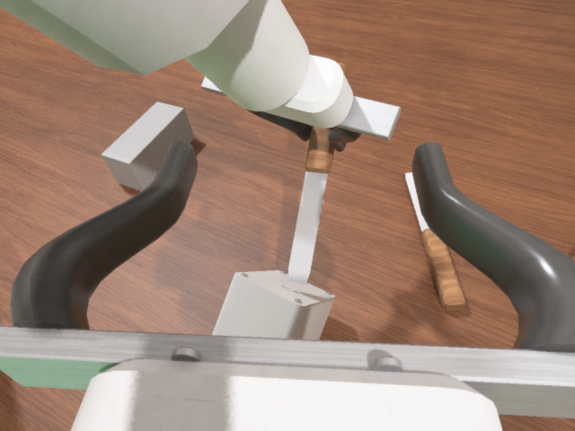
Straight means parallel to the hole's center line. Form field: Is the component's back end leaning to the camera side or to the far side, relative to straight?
The back end leans 3° to the far side.
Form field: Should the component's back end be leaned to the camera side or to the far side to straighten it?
The back end should be leaned 3° to the camera side.
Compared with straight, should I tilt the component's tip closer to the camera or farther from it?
Farther from the camera.
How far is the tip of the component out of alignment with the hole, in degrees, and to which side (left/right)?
10 degrees, right
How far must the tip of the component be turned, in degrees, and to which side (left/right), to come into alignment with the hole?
10 degrees, left
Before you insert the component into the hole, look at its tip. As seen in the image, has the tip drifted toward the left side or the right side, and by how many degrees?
The right side, 10 degrees
